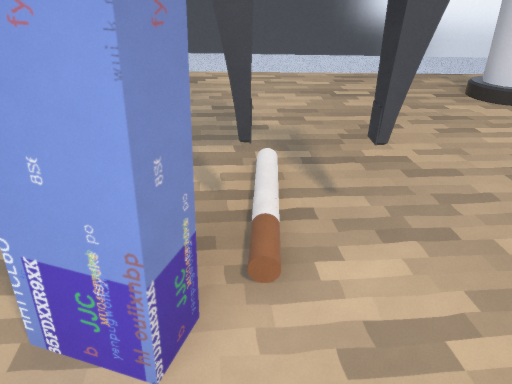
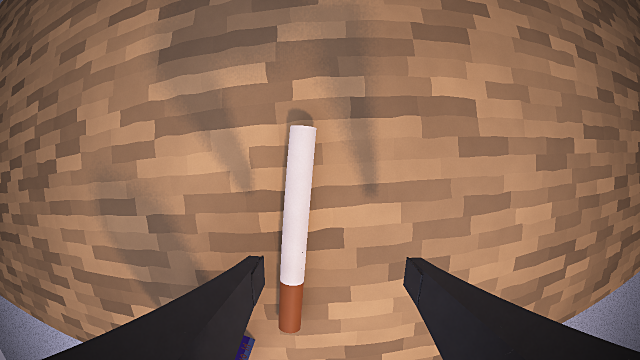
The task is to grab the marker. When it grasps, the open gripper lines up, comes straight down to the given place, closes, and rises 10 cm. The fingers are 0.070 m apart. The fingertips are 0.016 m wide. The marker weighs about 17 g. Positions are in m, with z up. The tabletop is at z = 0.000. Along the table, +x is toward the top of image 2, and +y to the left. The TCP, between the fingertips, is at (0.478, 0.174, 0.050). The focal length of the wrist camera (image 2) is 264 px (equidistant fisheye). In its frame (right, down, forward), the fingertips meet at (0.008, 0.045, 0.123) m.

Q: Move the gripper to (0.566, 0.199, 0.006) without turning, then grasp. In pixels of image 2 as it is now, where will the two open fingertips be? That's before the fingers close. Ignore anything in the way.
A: (239, 107) and (349, 107)

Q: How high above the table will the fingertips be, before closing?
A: 0.006 m

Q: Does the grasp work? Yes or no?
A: No

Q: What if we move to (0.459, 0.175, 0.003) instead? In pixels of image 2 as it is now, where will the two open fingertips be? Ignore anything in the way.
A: (279, 267) and (381, 269)

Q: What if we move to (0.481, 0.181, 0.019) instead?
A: (263, 244) and (378, 246)

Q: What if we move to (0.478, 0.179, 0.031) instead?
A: (262, 255) and (386, 258)
